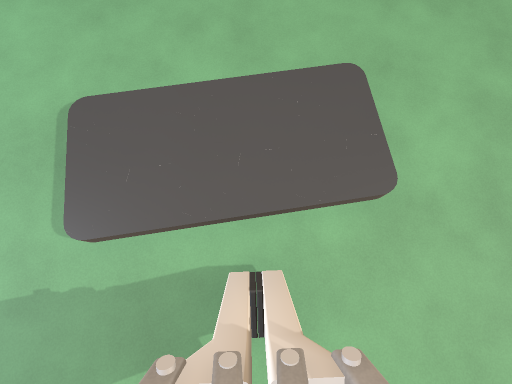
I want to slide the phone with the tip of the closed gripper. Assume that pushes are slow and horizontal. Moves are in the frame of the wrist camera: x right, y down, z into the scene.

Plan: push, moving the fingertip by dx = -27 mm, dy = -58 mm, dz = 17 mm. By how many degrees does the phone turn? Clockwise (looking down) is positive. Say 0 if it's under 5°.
14
